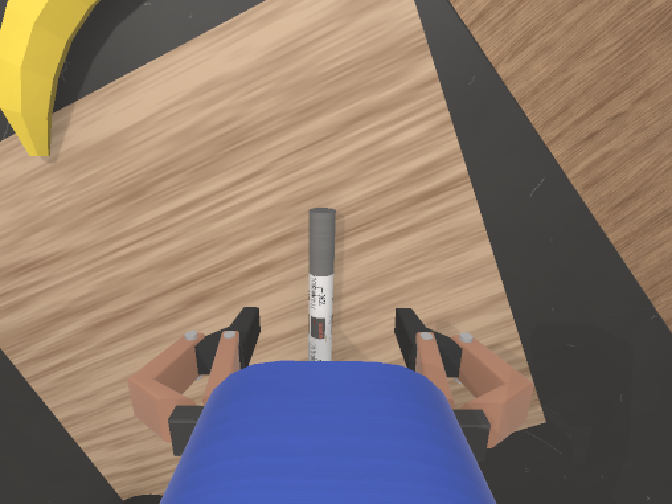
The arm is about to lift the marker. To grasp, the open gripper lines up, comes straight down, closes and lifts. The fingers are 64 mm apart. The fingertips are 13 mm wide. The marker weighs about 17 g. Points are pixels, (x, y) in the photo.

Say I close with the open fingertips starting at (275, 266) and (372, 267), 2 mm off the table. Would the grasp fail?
No.
